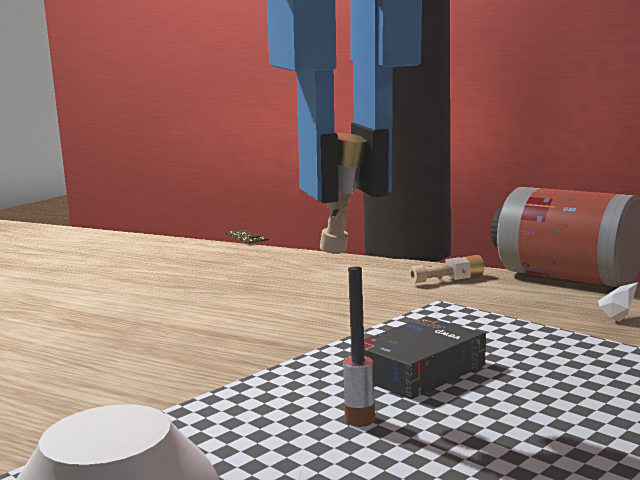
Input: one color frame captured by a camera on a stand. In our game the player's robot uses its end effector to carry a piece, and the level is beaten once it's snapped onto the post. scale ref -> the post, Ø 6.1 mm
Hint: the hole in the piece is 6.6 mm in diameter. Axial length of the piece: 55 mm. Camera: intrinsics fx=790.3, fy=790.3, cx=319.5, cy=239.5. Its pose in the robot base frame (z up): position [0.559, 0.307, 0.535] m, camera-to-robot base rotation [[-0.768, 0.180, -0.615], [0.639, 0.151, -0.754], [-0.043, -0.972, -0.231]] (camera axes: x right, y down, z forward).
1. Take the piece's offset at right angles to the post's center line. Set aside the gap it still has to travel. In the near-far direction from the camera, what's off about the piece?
It's too far from the camera.

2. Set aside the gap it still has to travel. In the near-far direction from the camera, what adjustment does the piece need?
Move it nearer the camera.

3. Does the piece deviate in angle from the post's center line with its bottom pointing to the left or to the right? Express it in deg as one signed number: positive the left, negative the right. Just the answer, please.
10

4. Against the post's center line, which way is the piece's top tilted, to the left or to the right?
right

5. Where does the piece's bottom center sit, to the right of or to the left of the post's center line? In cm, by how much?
1.0 cm left

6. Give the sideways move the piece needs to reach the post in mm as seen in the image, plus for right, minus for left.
+10 mm

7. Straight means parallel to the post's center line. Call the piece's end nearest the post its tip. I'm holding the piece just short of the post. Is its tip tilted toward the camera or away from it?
Away from the camera.

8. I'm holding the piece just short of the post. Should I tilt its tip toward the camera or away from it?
Toward the camera.

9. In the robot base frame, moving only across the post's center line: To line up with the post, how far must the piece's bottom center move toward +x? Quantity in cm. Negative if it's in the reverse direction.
1.0

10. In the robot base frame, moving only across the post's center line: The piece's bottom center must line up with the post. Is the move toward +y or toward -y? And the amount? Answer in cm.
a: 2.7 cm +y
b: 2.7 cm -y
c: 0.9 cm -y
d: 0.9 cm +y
a

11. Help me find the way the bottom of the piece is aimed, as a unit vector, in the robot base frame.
[0.05, -0.21, -0.98]

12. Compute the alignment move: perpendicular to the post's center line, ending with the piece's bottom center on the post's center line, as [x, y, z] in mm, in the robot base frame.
[9.9, 26.7, 0.0]
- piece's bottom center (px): (332, 249)
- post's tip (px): (355, 268)
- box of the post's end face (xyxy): [348, 266, 361, 270]
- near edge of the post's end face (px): (355, 270)
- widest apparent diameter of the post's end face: 14 px
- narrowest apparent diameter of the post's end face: 4 px
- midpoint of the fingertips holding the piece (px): (345, 193)
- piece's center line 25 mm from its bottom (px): (340, 200)
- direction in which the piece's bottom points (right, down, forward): [-0.13, 0.93, 0.35]
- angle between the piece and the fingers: 9°
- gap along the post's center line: 0.2 cm
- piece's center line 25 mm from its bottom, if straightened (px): (330, 197)
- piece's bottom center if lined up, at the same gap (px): (354, 262)
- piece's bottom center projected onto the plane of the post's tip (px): (332, 254)
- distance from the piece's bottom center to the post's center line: 2.8 cm
